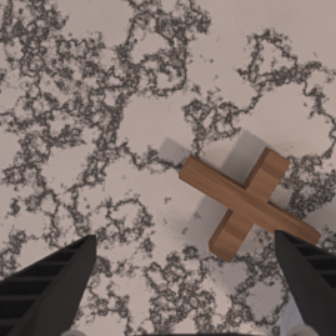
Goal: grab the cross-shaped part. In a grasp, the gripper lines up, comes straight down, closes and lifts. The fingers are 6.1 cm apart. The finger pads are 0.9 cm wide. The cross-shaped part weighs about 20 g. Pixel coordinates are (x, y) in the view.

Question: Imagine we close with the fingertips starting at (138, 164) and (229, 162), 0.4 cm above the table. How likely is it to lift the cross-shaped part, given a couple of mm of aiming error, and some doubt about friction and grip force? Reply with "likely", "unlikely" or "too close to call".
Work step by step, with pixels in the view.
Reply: Way in: clear.
The fingers overlap it by 0.9 cm from their tips.
They meet a corner or a slope.
That's too steep for friction to hold.
Answer: unlikely
